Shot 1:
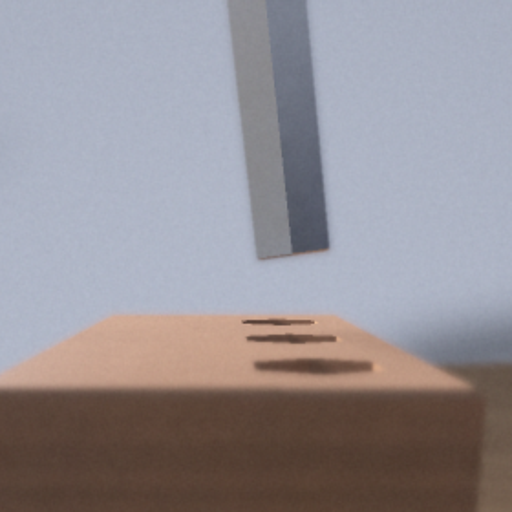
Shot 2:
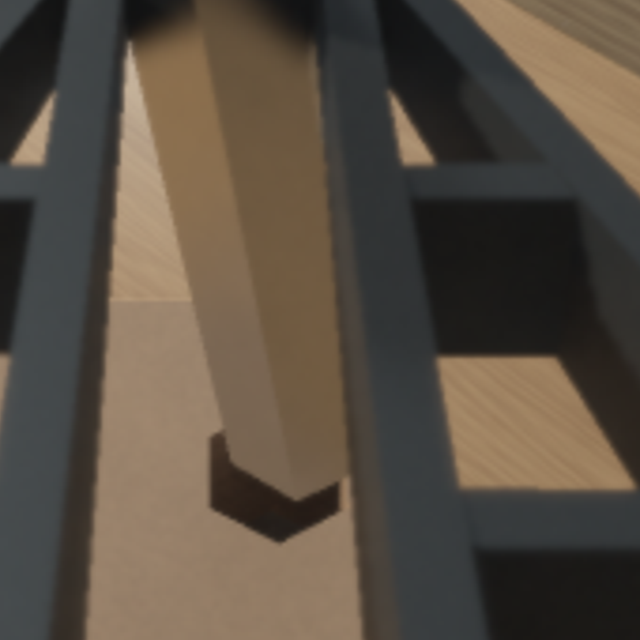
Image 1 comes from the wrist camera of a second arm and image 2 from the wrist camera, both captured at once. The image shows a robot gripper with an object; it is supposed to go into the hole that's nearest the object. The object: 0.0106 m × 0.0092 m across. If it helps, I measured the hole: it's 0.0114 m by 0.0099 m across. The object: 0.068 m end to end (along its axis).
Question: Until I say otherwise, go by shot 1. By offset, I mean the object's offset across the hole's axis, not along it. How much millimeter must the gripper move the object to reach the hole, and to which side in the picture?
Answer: 1.7 mm to the left

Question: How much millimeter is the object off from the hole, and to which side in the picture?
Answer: 1.7 mm to the right

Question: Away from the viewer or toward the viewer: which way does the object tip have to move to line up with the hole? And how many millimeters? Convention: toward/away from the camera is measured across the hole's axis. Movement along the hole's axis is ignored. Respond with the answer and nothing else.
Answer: 1.9 mm away

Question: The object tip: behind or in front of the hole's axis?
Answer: in front

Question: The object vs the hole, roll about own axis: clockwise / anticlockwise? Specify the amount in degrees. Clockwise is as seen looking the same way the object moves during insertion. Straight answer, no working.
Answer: 6.5° clockwise

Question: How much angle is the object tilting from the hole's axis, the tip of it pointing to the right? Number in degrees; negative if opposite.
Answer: 7.6

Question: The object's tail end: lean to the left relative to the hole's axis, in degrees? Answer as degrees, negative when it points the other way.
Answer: 7.6
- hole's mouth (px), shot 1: [279, 322]
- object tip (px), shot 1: [294, 256]
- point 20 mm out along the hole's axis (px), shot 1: [282, 160]
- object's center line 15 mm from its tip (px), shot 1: [280, 130]
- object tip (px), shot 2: [303, 433]
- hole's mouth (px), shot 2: [276, 472]
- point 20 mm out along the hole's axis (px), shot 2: [282, 306]
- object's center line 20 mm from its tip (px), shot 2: [268, 250]
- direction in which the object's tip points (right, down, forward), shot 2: [0.16, 0.71, 0.68]
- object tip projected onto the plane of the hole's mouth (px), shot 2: [299, 497]
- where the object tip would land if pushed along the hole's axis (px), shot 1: [292, 323]
